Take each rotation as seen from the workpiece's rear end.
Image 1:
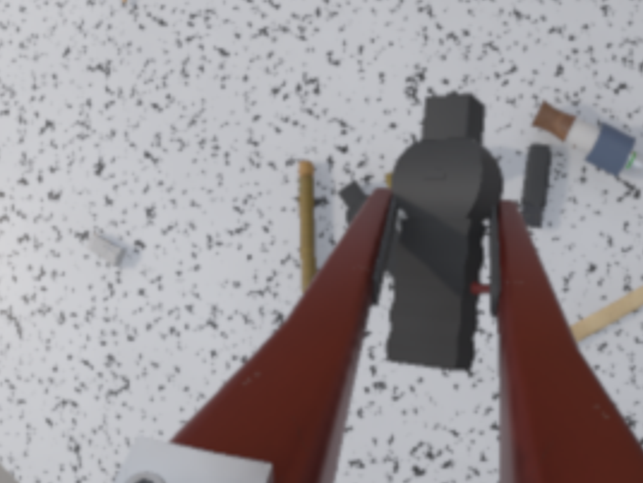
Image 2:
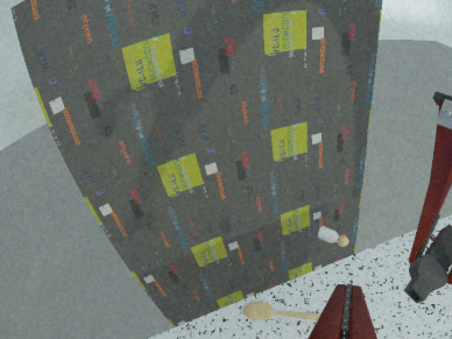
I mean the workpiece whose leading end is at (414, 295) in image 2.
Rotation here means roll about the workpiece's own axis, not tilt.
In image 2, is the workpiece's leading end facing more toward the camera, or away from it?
toward
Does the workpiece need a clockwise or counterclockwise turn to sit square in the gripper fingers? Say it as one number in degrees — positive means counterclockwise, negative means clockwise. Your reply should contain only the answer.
-28
